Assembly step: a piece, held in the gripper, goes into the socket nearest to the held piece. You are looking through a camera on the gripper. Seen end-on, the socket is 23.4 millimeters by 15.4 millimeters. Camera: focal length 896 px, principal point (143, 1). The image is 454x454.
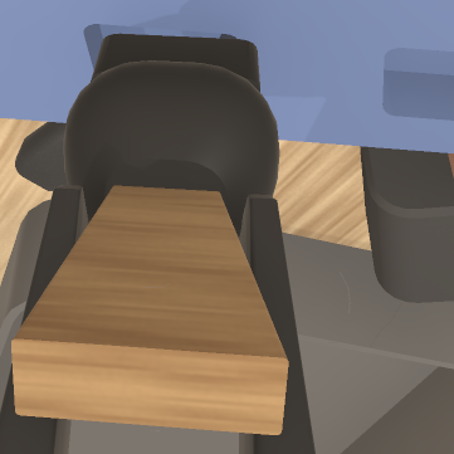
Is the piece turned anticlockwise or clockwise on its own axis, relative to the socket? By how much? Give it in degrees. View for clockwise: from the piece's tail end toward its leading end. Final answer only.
4 degrees anticlockwise
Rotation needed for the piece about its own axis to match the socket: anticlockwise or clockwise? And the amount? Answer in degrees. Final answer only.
4 degrees clockwise
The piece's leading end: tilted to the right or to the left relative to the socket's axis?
right
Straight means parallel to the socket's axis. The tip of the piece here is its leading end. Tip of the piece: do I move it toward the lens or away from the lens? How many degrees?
Toward the lens, 19°
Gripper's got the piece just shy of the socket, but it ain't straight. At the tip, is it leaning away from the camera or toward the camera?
Away
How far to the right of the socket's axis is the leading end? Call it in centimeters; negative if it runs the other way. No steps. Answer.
+0.31
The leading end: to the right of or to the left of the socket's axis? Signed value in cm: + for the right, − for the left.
+0.31
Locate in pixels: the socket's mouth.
(158, 64)
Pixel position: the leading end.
(178, 78)
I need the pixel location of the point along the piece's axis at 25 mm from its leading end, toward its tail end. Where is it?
(169, 171)
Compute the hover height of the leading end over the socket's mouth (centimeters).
0.28
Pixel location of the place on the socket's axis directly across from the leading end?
(157, 77)
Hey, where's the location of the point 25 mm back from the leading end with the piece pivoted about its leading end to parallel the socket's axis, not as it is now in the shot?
(173, 218)
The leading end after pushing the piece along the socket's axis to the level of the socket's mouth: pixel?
(178, 65)
